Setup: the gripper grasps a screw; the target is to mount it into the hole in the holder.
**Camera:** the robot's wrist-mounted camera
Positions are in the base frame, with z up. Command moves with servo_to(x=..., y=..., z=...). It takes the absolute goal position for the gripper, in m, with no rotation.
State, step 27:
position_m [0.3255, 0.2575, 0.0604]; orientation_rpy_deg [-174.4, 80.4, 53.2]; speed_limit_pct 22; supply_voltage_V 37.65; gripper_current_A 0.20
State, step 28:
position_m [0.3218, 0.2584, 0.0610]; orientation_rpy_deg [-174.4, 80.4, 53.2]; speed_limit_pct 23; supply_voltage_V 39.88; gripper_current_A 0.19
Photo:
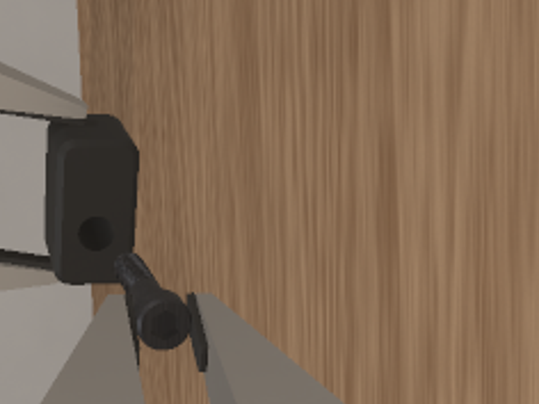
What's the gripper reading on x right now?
0.3218 m
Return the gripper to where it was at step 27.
servo_to(x=0.3255, y=0.2575, z=0.0604)
